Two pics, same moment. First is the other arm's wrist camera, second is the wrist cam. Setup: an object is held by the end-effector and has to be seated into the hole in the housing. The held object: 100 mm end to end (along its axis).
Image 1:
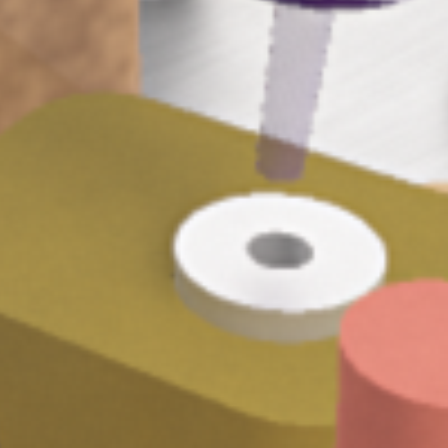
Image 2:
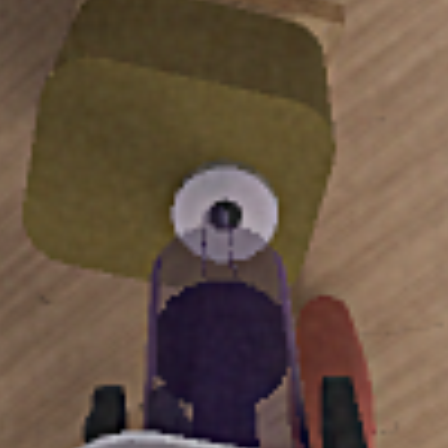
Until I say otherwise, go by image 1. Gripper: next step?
Tilt the object's back end 3° to the left, pivoting on its tip. Move the object 0.8 mm to the right and 3.5 mm nearer to the camera. Then slide it straight in.
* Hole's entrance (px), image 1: (279, 250)
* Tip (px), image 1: (279, 169)
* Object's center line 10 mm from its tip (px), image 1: (292, 82)
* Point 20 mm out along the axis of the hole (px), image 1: (296, 72)
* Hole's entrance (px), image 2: (225, 215)
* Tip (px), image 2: (215, 217)
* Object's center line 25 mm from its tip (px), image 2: (218, 286)
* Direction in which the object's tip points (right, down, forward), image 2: [-0.03, -0.51, 0.86]
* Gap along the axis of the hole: 7.1 mm
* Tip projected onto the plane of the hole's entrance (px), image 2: (217, 200)
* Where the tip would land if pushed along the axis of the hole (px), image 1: (273, 230)

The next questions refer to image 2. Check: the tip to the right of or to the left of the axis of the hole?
Left

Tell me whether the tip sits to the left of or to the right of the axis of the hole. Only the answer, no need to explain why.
Left
